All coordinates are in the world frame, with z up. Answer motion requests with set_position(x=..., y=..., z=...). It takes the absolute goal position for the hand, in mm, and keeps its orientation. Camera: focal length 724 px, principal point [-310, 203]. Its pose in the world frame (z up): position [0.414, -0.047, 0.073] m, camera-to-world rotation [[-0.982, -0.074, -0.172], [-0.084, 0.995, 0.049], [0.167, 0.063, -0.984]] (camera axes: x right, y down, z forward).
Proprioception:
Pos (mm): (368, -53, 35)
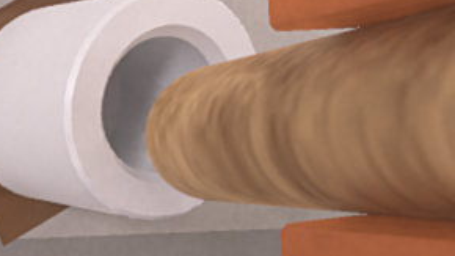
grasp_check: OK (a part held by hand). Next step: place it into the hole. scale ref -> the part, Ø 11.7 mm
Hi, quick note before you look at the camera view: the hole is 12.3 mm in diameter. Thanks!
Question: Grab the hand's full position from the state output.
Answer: (368, -53, 35)
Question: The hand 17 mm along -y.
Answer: set_position(x=368, y=-70, z=35)
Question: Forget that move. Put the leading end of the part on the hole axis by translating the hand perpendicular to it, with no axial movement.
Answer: set_position(x=370, y=-55, z=35)
